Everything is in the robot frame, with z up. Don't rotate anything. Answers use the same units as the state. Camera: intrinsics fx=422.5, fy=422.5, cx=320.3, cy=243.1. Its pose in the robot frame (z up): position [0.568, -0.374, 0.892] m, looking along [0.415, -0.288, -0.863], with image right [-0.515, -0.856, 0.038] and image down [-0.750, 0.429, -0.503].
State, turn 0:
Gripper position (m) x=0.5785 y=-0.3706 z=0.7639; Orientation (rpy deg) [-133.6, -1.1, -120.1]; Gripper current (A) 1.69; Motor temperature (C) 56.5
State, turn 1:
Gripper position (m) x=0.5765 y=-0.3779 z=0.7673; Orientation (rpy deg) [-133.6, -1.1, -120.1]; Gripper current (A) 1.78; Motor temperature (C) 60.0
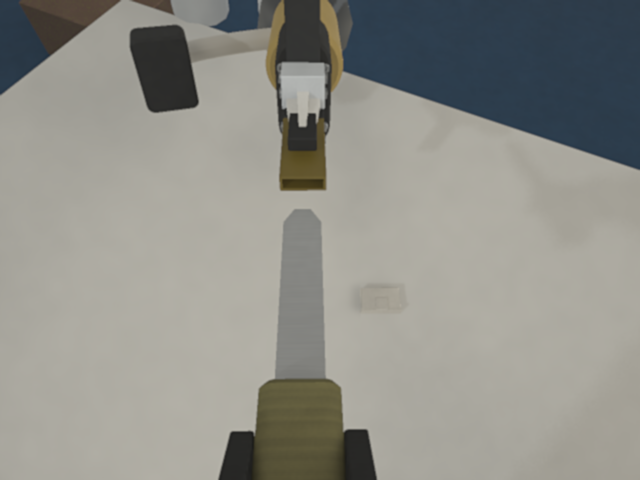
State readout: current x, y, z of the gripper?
x=0.5765 y=-0.3779 z=0.7673

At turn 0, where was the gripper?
x=0.5785 y=-0.3706 z=0.7639
